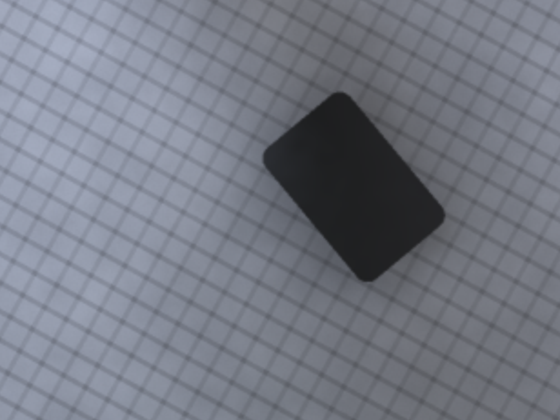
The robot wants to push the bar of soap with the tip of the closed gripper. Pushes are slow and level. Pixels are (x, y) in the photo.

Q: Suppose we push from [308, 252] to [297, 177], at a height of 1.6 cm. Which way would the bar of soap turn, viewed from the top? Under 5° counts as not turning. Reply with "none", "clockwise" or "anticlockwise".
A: clockwise
